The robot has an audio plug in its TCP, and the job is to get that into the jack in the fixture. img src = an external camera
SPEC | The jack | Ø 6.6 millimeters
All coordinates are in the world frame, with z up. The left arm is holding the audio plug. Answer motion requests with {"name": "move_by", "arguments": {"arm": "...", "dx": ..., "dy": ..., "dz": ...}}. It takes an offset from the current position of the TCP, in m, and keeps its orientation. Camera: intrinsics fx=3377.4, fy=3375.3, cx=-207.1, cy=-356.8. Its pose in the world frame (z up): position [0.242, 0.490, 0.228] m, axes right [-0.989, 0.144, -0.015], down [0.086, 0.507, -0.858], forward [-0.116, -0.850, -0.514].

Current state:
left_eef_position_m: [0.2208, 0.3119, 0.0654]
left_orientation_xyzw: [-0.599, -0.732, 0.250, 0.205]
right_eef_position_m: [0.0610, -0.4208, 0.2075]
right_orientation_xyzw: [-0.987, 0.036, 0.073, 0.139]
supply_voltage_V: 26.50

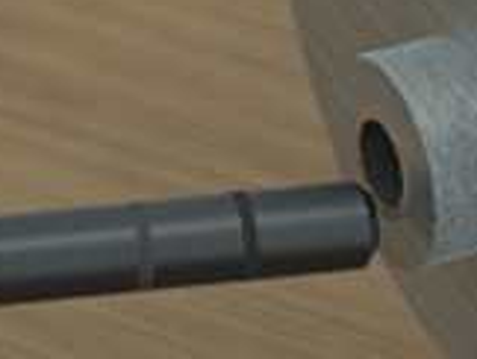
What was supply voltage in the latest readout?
26.50 V

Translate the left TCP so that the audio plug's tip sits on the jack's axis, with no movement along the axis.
{"name": "move_by", "arguments": {"arm": "left", "dx": 0.0006, "dy": -0.0029, "dz": 0.0026}}

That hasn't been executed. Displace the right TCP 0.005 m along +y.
{"name": "move_by", "arguments": {"arm": "right", "dx": 0.0000, "dy": 0.0050, "dz": 0.0000}}
